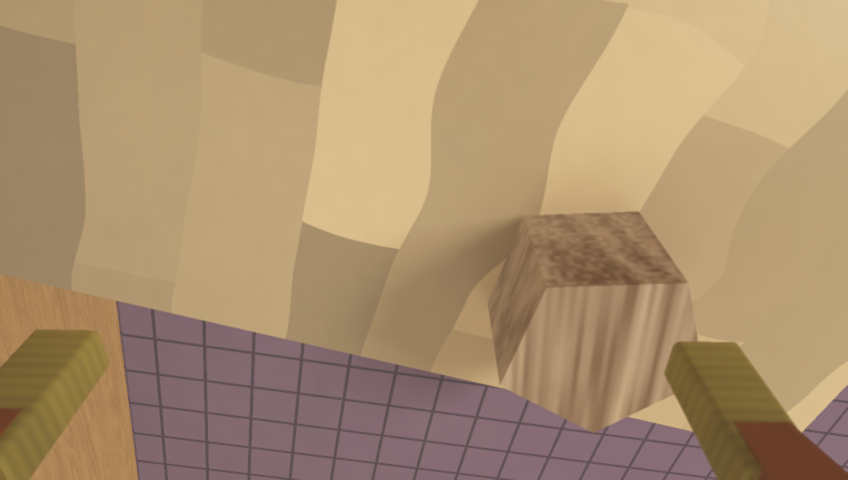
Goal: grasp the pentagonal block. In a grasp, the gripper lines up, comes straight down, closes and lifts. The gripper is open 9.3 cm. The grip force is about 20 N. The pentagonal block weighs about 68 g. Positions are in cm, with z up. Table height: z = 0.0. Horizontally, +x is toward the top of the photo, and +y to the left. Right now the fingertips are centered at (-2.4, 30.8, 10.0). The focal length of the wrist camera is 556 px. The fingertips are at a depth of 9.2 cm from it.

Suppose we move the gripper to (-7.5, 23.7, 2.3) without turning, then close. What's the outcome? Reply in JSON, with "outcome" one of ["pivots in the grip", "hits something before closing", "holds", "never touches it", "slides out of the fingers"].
{"outcome": "holds"}
